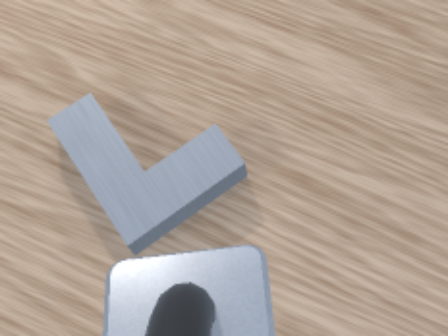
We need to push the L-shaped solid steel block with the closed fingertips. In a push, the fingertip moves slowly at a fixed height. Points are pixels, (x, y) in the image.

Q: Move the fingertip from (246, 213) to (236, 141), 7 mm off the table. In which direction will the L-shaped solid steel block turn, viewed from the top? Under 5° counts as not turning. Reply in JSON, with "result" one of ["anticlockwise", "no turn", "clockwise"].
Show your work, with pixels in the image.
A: In the image, it goes mostly up.
The center of mass is at (142, 173).
The push's line passes right of the center of mass.
Pushing up, right of the center of mass, turns it counterclockwise.
Answer: {"result": "anticlockwise"}
